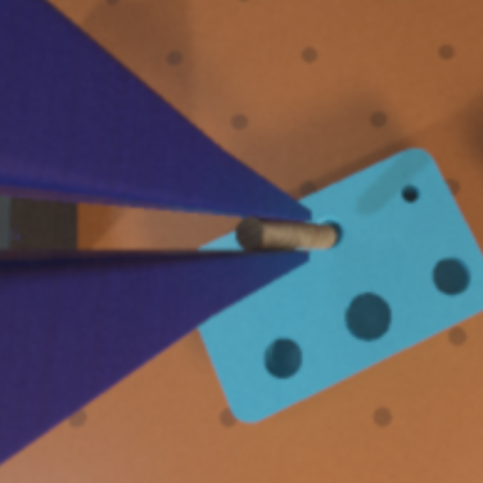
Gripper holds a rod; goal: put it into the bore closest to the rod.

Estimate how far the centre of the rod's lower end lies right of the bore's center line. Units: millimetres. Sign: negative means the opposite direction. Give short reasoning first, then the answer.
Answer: Leading end at (323, 236), bore at (329, 232)
Gap along the axis ≈ 12.4 mm
Pushed straight in, it lands at (327, 239)
Its miss has a component of 1.8 px left
Scale that way ≈ 2.45 px/mm
Offset = 1.8 / 2.45 = 0.7 mm
=> -0.7

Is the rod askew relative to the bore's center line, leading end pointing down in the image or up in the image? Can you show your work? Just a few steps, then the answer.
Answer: Leading end at (323, 236)
50 mm back along its center line: (258, 233)
If it were straight, that would be at (304, 221)
The difference has a component of 11.5 px down in the image
At about 3.41 px/mm, that's 11.5 / 3.41 = 3.4 mm
Its rear end leans asin(3.4 / 50) = 4° that way, so its leading end points up in the image
=> up

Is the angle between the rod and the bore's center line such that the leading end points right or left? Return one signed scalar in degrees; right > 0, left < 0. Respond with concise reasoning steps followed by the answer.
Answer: Leading end at (323, 236)
50 mm back along its center line: (258, 233)
If it were straight, that would be at (304, 221)
The difference has a component of 47.4 px left
At about 3.4 px/mm, that's 47.4 / 3.4 = 13.9 mm
Its rear end leans asin(13.9 / 50) = 16° that way, so its leading end points right
=> 16

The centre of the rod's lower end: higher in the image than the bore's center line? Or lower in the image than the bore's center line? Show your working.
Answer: Leading end at (323, 236), bore at (329, 232)
Gap along the axis ≈ 12.4 mm
Pushed straight in, it lands at (327, 239)
Its miss has a component of 6.7 px down in the image
Scale that way ≈ 2.45 px/mm
Offset = 6.7 / 2.45 = 2.7 mm
=> lower

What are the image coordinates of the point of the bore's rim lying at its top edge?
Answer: (329, 219)

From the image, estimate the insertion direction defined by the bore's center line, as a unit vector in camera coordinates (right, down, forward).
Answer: [0.03, 0.18, 0.98]

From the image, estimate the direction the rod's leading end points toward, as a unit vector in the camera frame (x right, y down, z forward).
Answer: [0.31, 0.10, 0.95]

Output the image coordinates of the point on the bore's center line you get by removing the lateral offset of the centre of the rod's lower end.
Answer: (325, 229)
